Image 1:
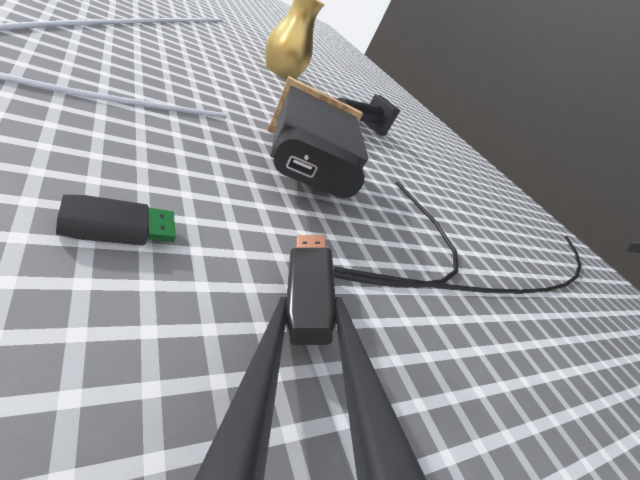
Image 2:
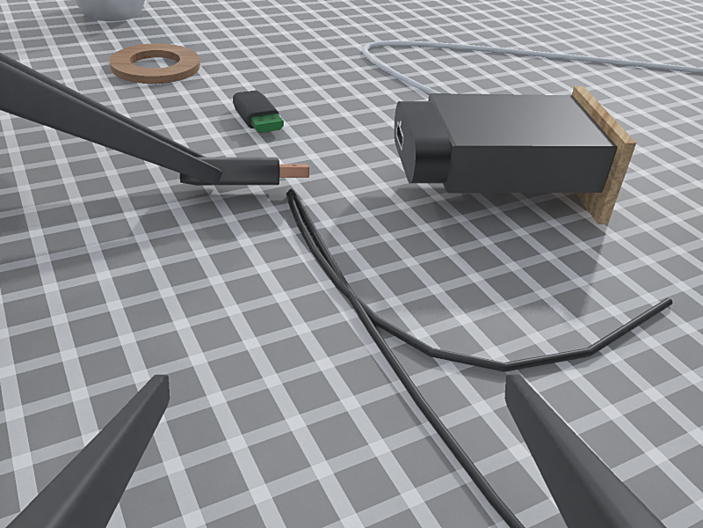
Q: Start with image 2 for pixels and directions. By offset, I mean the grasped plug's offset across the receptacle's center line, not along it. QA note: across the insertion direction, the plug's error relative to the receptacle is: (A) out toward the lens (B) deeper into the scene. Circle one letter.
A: A
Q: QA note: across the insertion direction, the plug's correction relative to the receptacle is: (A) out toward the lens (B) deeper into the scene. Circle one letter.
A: B
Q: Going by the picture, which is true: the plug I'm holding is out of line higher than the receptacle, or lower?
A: lower
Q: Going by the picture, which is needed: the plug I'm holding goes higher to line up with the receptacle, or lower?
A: higher
